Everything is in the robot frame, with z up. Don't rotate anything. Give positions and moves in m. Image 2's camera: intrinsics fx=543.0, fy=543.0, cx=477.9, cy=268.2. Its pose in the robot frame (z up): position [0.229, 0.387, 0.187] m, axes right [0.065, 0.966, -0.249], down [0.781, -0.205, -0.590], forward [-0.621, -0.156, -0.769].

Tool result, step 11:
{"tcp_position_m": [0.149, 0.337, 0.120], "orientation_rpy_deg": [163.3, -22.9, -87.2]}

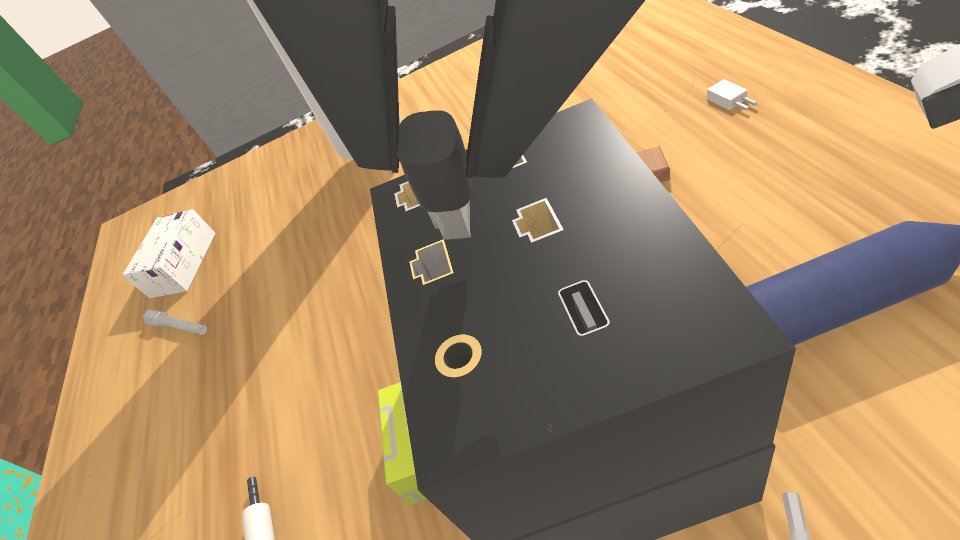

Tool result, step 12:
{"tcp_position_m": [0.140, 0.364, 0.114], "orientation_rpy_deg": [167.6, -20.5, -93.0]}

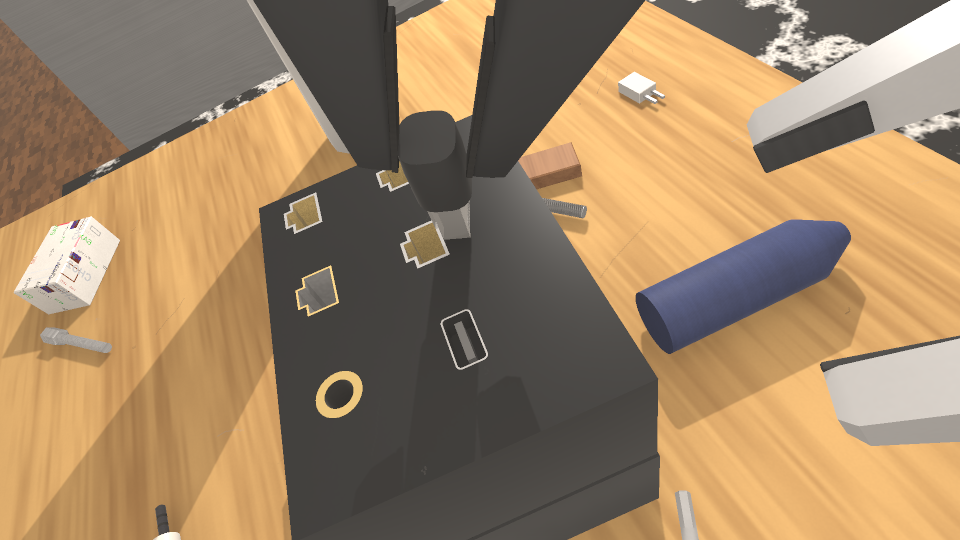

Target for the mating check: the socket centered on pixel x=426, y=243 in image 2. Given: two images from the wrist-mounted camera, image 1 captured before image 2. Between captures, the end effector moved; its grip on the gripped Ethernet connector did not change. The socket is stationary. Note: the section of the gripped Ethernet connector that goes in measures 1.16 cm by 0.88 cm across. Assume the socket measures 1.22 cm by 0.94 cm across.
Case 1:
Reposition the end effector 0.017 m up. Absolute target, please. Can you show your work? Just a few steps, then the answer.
Now at [0.140, 0.364, 0.114]
Move by [0.000, 0.000, 0.017]
x: 0.140 + 0.000 = 0.140
y: 0.364 + 0.000 = 0.364
z: 0.114 + 0.017 = 0.131
So: [0.140, 0.364, 0.131]
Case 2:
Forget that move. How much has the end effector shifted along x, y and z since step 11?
[-0.009, 0.027, -0.006]
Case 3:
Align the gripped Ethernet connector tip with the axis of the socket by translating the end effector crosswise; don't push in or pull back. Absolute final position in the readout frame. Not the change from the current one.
[0.142, 0.355, 0.114]
